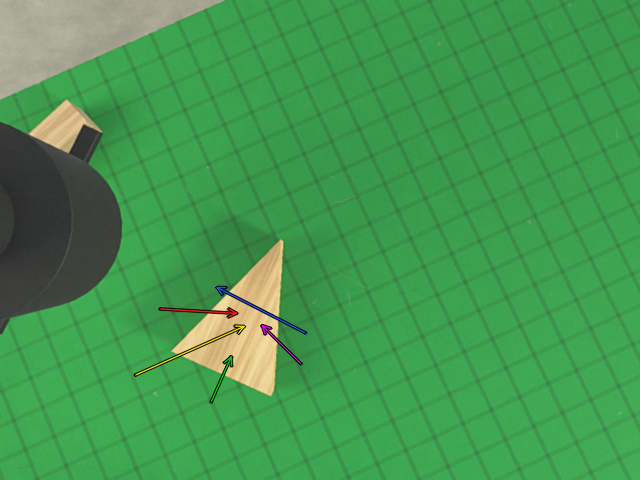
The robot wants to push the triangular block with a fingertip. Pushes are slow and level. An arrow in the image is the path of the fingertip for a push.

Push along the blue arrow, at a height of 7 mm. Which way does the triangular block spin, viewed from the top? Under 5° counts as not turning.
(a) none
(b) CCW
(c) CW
b

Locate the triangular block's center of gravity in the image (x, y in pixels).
(243, 326)
